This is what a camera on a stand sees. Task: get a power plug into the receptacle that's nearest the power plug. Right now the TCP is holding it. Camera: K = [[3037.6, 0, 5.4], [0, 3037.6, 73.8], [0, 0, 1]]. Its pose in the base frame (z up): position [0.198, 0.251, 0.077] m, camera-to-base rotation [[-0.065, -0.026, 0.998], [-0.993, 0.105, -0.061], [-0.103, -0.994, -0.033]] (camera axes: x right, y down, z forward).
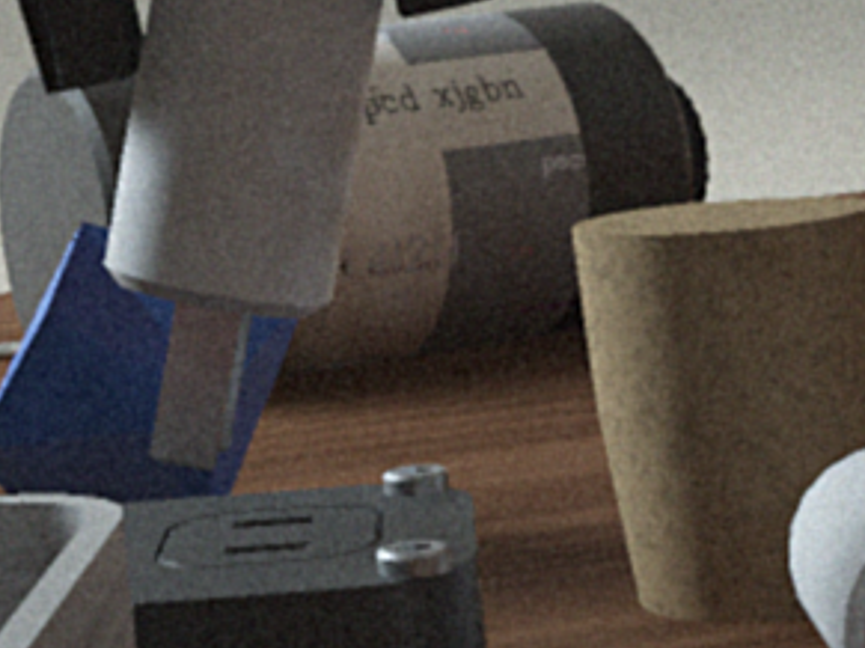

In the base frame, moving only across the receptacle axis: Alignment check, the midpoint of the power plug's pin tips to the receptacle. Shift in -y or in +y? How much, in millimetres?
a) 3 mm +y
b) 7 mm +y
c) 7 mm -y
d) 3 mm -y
c
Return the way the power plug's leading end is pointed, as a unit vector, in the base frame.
[0.04, 0.26, -0.96]
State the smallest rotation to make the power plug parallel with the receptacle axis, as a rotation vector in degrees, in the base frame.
[-15, 2, 0]
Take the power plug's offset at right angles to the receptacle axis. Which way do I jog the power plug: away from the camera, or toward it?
toward
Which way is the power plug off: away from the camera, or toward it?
away
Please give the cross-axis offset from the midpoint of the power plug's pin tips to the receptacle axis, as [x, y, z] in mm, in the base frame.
[-4.4, -6.6, 0.0]
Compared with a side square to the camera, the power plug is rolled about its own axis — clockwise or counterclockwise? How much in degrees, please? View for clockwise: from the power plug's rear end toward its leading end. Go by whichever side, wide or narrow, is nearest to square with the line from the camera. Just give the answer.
5 degrees clockwise
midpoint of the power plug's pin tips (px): [189, 455]
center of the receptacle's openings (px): [270, 534]
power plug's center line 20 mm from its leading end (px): [223, 255]
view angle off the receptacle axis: 79 degrees
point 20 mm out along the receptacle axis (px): [249, 330]
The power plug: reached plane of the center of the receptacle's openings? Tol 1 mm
no
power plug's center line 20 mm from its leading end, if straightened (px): [168, 253]
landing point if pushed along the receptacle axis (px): [197, 534]
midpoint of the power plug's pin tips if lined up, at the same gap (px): [262, 454]
